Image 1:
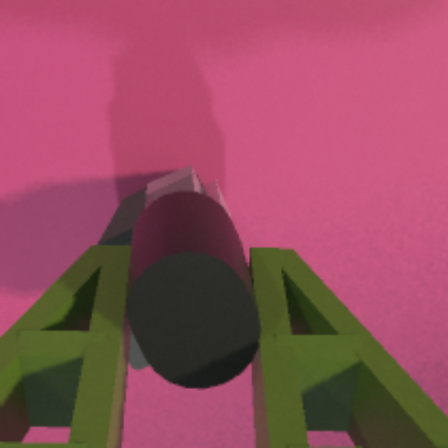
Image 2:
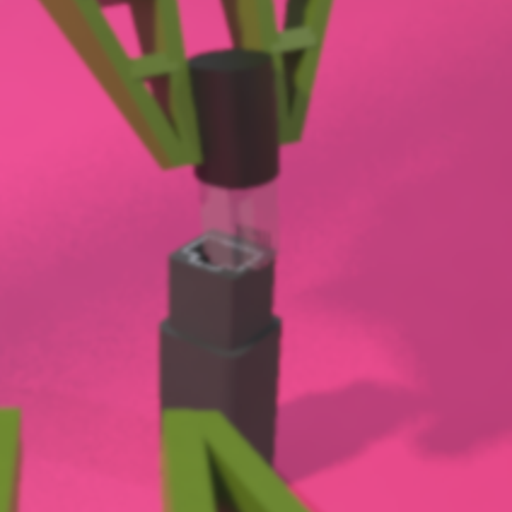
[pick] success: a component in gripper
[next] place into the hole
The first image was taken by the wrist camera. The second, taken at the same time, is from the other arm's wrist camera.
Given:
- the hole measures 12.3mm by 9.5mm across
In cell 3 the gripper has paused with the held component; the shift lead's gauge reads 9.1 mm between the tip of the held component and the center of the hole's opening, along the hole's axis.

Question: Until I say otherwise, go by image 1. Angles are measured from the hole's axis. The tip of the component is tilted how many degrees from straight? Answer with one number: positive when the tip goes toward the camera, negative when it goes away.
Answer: +4°
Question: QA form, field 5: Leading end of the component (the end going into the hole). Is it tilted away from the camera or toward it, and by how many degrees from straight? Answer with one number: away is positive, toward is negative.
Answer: -4°
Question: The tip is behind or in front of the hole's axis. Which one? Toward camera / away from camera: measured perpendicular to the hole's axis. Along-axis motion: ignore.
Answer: In front
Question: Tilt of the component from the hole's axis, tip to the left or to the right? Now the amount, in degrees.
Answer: 4° left
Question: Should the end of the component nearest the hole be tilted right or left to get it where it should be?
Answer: right
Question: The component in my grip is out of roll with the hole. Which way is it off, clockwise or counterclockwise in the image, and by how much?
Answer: Clockwise, by 4°.
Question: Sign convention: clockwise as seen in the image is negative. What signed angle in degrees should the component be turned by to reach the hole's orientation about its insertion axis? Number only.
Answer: 4
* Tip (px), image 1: (186, 210)
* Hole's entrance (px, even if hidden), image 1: (154, 308)
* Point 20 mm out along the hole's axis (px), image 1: (141, 362)
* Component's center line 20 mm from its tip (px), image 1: (190, 264)
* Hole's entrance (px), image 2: (222, 252)
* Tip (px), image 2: (242, 255)
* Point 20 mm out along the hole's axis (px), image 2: (225, 157)
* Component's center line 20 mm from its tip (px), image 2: (234, 147)
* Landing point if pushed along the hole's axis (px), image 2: (240, 300)
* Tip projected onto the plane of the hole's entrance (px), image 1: (188, 197)
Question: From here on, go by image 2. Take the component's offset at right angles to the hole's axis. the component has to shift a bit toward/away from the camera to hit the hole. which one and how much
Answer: away, 17.8 mm
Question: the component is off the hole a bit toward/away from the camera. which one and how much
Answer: toward, 17.8 mm
